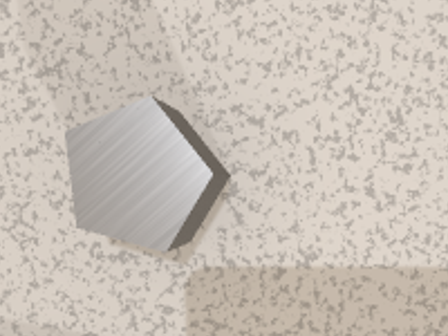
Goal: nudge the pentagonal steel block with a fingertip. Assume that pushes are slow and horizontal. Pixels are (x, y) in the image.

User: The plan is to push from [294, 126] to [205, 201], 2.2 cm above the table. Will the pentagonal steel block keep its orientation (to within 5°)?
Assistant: No
